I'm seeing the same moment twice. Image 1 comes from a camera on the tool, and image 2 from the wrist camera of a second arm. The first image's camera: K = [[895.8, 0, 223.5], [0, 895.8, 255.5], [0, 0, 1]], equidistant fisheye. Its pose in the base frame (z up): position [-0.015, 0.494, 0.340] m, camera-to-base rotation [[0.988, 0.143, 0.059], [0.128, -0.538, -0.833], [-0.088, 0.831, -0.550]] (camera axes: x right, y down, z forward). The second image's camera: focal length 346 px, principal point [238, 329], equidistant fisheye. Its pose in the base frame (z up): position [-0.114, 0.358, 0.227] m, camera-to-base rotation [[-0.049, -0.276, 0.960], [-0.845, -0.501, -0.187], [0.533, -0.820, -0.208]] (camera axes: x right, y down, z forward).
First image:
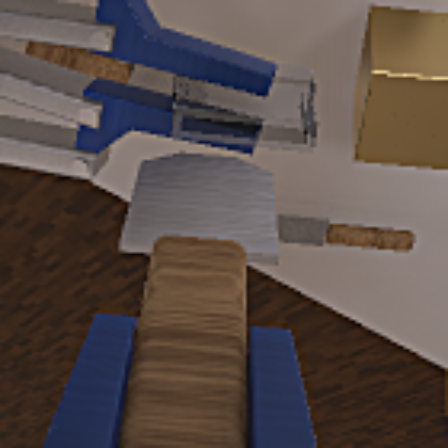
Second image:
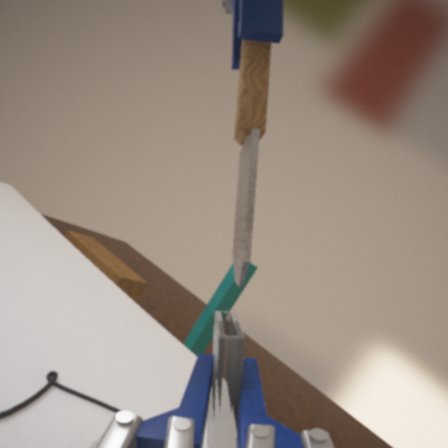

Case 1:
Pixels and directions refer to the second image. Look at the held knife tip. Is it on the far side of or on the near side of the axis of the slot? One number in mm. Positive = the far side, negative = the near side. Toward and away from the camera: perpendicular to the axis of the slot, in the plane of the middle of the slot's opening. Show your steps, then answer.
The second image: tip at [238, 283], slot at [228, 322]
The first image: tip at [207, 156], slot at [244, 130]
Let g be the gap along the axis, d the offset away from the second image's camera, and s the offset to the right in the second image
s ≈ 2.2 mm
In the second image it looks 12.0 mm out along the axis: 0.97 g + 0.25 d = 12.0
In the first image it looks -7.9 mm across the axis (right is positive): 0.98 d - 0.22 s = -7.9
Solving: g = 14.3 mm, d = -7.6 mm
Answer: -7.6
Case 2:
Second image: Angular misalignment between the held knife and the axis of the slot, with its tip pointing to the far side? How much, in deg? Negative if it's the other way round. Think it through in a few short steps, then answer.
Tip at [238, 283]
50 mm back along its center line: [250, 122]
If it were straight, that would be at [251, 122]
The difference has a component of 0.1 px to the near side
At about 1.01 px/mm, that's 0.1 / 1.01 = 0.1 mm
Its back end leans asin(0.1 / 50) = 0° that way
Answer: 0
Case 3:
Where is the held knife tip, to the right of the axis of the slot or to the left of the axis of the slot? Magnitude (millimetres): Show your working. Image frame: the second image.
Tip at [238, 283], slot at [228, 322]
Gap along the axis ≈ 14.4 mm
Pushed straight in, it lands at [234, 329]
Its miss has a component of 6.9 px right
Scale that way ≈ 3.09 px/mm
Offset = 6.9 / 3.09 = 2.2 mm
Answer: right, 2.2 mm
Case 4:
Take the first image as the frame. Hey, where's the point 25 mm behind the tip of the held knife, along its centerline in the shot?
[203, 206]
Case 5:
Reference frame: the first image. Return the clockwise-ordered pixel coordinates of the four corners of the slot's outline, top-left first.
[182, 116], [308, 130], [306, 144], [180, 131]
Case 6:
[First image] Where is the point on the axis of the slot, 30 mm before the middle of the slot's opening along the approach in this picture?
[245, 184]
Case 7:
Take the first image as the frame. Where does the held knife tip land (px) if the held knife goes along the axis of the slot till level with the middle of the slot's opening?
[210, 132]
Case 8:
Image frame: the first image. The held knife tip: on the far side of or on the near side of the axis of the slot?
far side
